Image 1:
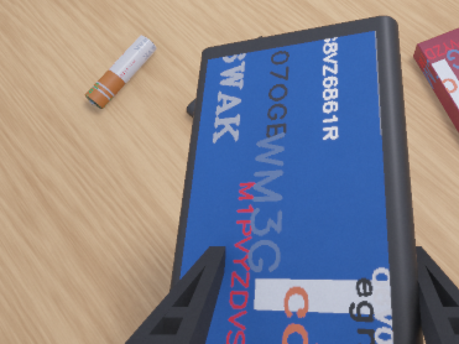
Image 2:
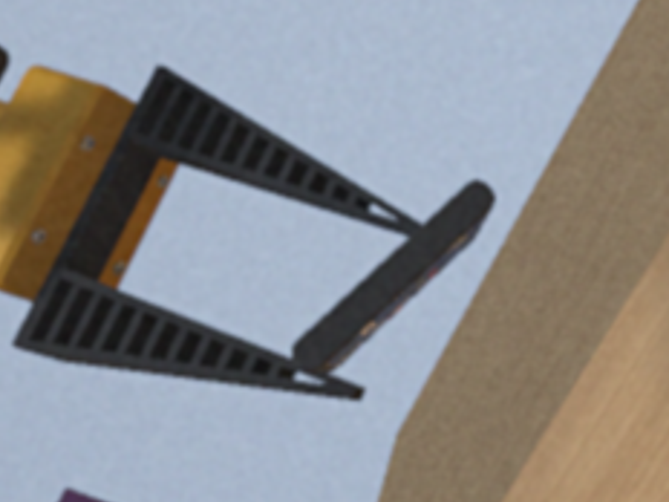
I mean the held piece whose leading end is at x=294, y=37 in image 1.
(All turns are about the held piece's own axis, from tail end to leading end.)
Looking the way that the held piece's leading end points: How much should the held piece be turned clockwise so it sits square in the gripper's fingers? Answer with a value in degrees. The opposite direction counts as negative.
25
